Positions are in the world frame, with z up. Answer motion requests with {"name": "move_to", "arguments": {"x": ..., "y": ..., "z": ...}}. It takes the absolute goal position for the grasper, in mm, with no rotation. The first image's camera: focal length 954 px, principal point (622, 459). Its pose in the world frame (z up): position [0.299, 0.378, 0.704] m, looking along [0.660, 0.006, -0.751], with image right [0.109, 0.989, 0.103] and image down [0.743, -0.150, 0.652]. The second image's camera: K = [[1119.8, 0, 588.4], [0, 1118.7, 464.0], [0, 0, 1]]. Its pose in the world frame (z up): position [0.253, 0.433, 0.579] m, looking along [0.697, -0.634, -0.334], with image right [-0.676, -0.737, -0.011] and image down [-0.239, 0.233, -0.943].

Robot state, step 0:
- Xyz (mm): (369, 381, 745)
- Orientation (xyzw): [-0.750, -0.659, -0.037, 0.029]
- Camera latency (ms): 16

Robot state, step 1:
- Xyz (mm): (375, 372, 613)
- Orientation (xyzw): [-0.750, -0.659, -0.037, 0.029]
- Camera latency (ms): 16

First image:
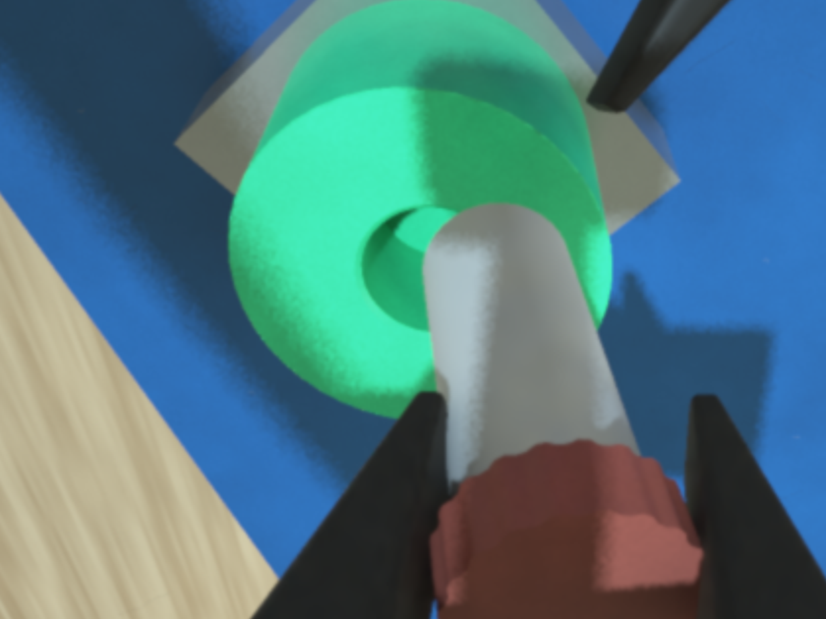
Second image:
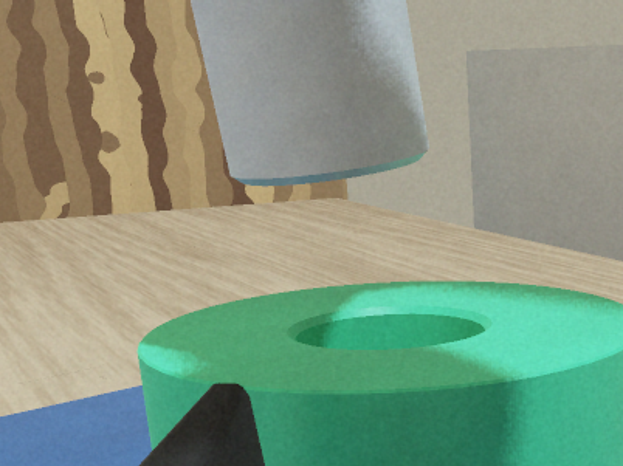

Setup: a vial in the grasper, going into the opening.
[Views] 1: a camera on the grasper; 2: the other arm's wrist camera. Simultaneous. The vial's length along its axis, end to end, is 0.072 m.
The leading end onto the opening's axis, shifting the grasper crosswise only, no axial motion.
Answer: {"name": "move_to", "arguments": {"x": 387, "y": 358, "z": 613}}
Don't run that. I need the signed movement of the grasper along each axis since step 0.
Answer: (6, -9, -132)
